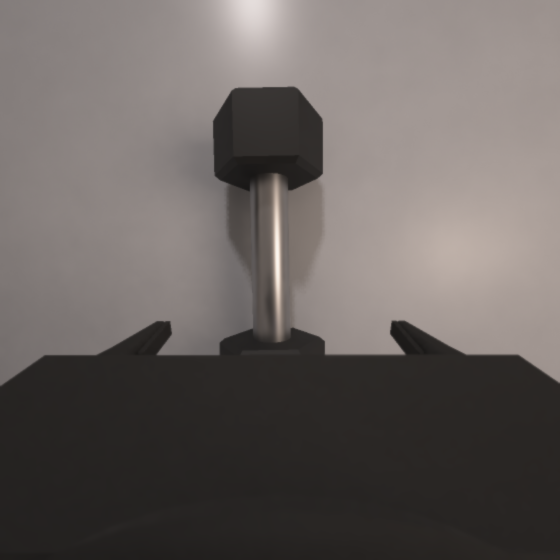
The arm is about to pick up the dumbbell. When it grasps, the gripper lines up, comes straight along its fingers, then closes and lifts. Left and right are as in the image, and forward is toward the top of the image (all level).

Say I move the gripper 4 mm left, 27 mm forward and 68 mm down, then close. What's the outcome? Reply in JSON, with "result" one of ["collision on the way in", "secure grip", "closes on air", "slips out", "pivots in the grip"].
{"result": "secure grip"}

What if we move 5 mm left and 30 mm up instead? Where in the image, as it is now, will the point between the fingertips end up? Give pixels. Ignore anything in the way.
(263, 350)

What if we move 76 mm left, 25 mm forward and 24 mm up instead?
(40, 265)

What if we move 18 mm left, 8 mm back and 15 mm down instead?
(242, 337)

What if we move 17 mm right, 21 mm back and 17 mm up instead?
(328, 396)

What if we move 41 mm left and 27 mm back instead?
(180, 391)

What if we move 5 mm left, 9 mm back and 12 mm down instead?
(270, 340)

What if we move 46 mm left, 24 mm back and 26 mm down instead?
(189, 362)

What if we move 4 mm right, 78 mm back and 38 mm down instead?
(288, 449)
